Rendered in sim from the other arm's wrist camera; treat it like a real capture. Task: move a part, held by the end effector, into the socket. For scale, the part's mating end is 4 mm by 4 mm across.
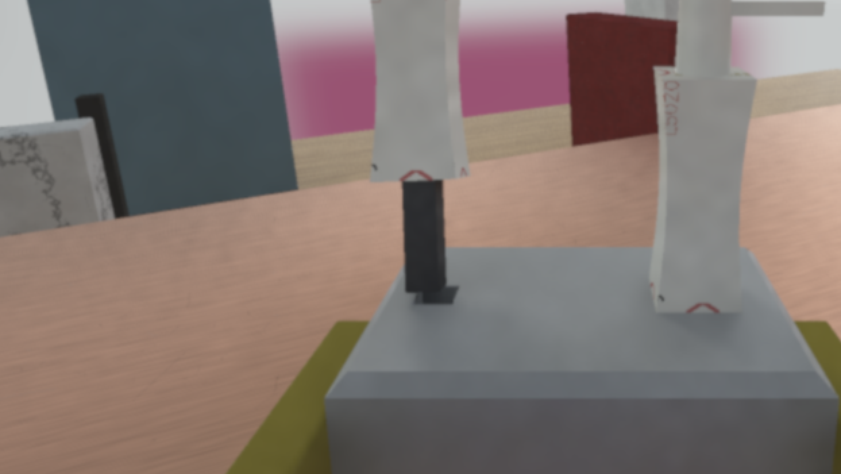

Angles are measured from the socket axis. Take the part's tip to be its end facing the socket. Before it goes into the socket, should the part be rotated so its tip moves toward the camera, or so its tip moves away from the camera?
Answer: It should be rotated so its tip moves away from the camera.
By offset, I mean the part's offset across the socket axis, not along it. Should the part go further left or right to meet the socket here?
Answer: right
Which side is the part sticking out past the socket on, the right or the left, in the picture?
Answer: left
